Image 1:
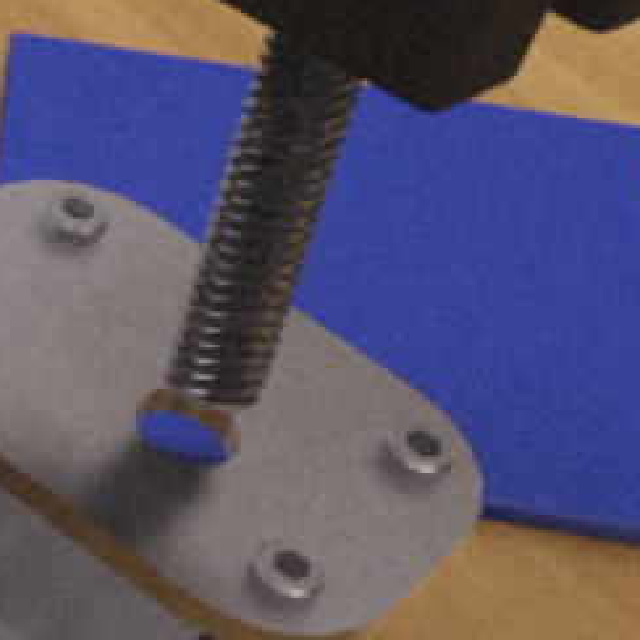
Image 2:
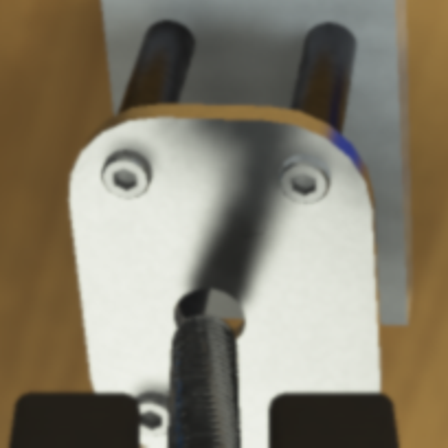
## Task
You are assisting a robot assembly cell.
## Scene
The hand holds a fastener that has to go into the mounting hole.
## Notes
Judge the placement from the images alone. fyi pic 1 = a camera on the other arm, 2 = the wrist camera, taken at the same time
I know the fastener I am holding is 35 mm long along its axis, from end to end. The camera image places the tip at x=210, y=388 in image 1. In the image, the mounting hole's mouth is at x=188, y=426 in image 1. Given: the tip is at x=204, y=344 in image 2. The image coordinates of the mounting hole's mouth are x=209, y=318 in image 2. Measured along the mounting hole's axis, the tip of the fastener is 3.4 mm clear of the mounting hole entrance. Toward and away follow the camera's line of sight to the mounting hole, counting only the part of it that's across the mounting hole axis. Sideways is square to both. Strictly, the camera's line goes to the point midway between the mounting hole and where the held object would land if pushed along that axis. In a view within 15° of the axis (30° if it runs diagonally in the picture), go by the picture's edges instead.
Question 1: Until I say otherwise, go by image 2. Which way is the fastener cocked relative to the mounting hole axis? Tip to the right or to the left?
Left
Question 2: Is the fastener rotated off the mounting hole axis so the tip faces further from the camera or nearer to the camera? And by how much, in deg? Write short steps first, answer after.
Tip at x=204, y=344
10 mm back along its center line: x=204, y=399
If it were straight, that would be at x=185, y=421
The difference has a component of 22.9 px nearer to the camera
At about 9.26 px/mm, that's 22.9 / 9.26 = 2.5 mm
Its back end leans asin(2.5 / 10) = 14° that way, so its tip points further from the camera
Answer: 14 degrees further
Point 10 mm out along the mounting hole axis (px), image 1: x=249, y=310
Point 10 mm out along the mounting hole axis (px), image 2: x=191, y=393
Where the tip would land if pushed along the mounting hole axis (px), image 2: x=210, y=319
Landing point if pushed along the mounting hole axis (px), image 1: x=190, y=427
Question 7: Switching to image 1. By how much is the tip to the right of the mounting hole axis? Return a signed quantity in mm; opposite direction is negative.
0.1
